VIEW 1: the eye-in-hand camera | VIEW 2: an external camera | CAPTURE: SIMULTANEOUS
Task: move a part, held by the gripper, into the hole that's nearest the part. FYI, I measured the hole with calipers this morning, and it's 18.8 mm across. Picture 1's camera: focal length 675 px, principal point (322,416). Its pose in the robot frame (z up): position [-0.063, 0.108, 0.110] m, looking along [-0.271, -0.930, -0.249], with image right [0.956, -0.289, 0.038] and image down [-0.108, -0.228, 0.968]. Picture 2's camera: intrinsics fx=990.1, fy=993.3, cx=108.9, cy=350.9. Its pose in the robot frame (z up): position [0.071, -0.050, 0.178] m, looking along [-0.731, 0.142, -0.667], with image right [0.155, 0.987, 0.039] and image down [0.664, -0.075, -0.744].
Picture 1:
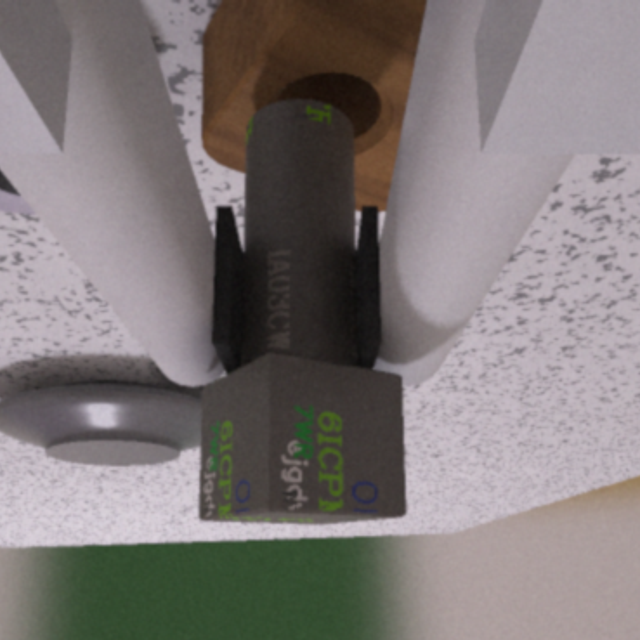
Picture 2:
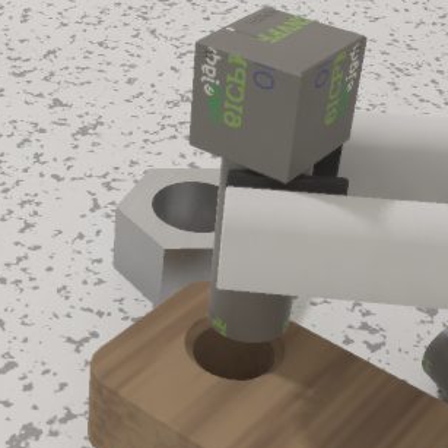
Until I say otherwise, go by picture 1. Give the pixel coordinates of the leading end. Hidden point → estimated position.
(300,135)
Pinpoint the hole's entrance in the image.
(328,120)
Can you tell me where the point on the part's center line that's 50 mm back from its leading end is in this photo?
(299,422)
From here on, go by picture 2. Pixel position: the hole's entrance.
(234,345)
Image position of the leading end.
(248,316)
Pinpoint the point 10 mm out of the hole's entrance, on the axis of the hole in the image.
(240,311)
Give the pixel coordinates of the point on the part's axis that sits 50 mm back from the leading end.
(273,112)
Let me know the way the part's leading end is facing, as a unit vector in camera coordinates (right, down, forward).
[-0.01, 0.77, 0.64]
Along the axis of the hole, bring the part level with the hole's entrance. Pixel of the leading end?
(245,332)
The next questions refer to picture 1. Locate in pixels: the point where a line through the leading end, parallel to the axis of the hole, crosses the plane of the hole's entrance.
(299,112)
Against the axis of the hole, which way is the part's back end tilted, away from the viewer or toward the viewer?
Away
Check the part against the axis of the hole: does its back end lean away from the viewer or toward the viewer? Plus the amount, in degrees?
Away, 2 degrees
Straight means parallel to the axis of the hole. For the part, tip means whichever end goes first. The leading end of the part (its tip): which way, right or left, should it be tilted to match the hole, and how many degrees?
Left, 2°
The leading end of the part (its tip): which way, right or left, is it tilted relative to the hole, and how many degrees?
Right, 2°
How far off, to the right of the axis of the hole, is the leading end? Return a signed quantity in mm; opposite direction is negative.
-5
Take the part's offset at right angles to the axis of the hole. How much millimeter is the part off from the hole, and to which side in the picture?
5 mm to the left
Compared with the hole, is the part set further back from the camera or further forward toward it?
Further forward
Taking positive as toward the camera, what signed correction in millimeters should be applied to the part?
-2 mm
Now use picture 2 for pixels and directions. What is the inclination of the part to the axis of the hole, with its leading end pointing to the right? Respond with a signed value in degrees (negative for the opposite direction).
2
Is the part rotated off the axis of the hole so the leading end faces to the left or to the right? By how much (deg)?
Right, 2 degrees
